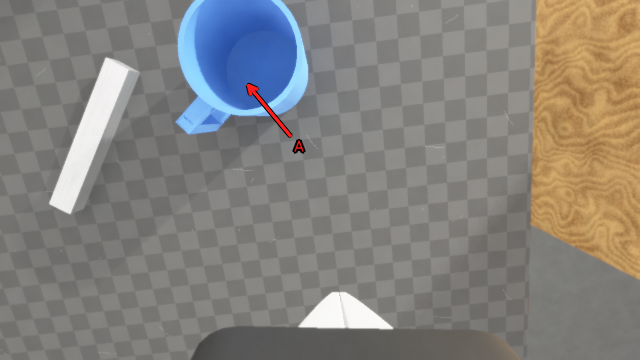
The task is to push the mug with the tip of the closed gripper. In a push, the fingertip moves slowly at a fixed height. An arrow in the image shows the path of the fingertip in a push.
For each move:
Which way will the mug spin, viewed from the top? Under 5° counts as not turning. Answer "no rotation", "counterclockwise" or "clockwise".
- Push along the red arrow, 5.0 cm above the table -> clockwise
